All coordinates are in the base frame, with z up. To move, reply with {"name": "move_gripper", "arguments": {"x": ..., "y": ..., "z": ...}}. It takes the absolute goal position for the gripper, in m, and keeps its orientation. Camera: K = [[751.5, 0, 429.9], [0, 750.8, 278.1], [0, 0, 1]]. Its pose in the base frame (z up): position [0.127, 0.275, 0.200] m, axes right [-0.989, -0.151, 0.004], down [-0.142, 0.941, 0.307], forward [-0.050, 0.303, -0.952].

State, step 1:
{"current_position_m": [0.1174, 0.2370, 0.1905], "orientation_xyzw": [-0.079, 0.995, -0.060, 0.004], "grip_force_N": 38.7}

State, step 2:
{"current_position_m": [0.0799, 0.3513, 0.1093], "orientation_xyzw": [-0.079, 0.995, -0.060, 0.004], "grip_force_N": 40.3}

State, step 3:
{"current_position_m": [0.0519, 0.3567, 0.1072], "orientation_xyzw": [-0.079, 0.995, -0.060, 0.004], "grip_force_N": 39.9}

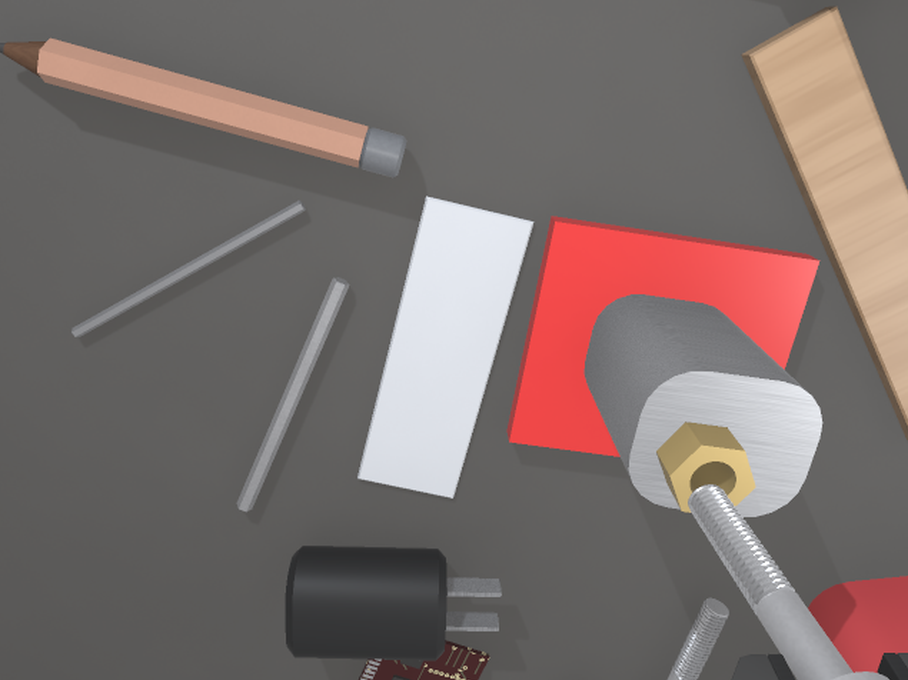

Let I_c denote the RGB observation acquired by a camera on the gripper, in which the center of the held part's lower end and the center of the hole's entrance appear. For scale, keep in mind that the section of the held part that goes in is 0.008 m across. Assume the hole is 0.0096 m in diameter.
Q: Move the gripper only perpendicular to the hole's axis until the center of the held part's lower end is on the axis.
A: {"name": "move_gripper", "arguments": {"x": 0.0504, "y": 0.3537, "z": 0.1072}}
